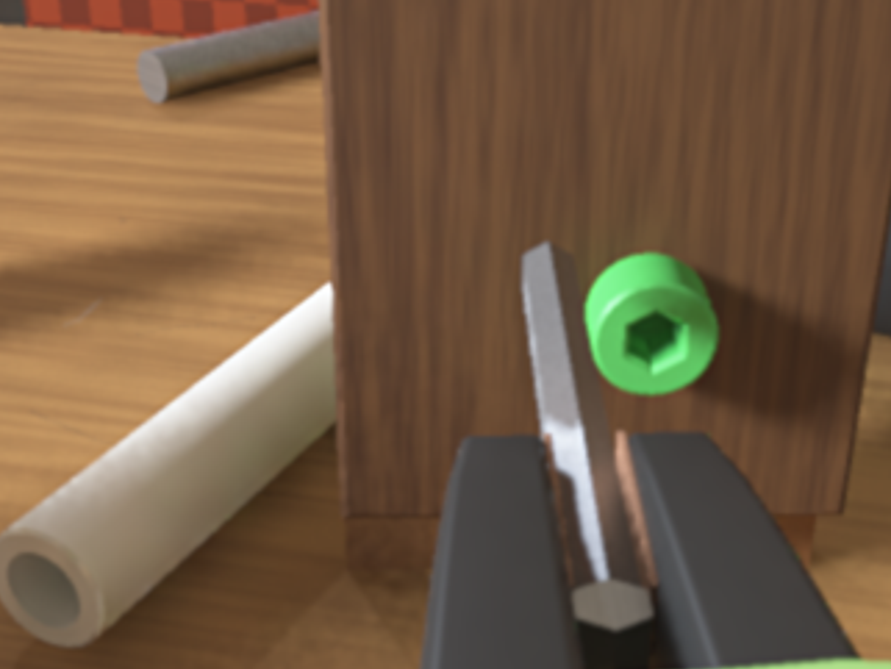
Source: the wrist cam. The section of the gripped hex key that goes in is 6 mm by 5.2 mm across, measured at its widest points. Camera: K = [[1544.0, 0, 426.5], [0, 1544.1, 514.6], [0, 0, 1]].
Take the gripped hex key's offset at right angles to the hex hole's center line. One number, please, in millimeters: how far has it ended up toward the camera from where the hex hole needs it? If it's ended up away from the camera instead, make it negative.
+14.1 mm
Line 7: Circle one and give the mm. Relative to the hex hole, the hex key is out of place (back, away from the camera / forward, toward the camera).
Forward, toward the camera, 14.1 mm
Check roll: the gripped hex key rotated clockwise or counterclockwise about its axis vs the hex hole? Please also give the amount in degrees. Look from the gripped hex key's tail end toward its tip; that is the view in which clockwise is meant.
0.9° counterclockwise
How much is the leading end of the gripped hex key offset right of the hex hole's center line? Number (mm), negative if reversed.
-9.4
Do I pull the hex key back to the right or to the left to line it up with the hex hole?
right
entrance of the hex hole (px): [655, 341]
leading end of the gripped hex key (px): [547, 267]
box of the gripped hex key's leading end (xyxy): [522, 241, 572, 291]
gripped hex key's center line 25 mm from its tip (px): [566, 377]
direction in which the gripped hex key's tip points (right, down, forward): [0.00, -0.53, 0.84]
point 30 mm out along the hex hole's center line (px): [695, 481]
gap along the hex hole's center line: 5.4 mm
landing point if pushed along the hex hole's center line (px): [544, 246]
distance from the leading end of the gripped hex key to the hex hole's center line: 16.9 mm
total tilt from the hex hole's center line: 0.1°
